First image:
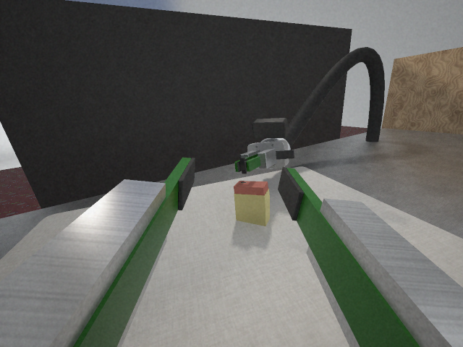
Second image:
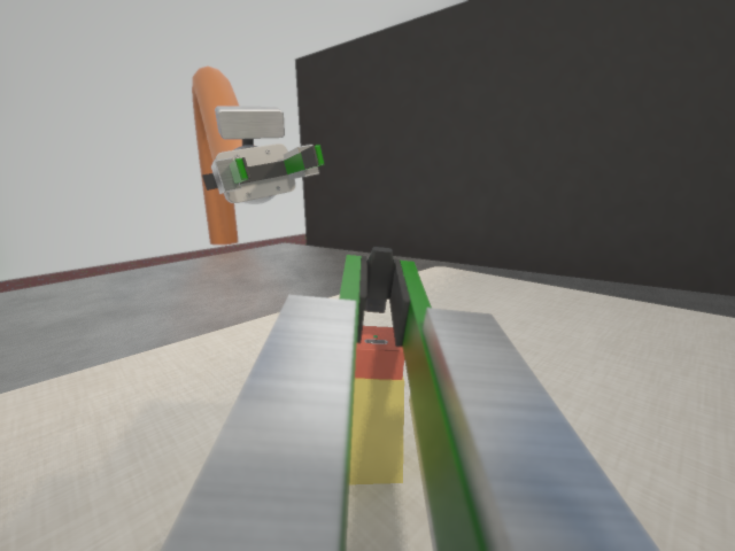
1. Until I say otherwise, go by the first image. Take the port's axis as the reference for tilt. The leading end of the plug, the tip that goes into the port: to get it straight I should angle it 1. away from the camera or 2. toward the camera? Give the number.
1
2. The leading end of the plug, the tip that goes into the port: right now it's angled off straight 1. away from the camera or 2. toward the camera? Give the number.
2
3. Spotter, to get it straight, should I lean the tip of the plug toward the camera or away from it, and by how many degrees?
Away from the camera, 8°
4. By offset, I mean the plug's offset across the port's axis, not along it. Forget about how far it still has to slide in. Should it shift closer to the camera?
Yes
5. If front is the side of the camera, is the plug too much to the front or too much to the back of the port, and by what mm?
Too much to the back, 2 mm.
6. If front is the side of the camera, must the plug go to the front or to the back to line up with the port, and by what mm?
To the front, 2 mm.
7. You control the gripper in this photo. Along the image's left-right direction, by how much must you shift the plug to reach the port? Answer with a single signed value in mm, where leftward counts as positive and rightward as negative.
+3 mm
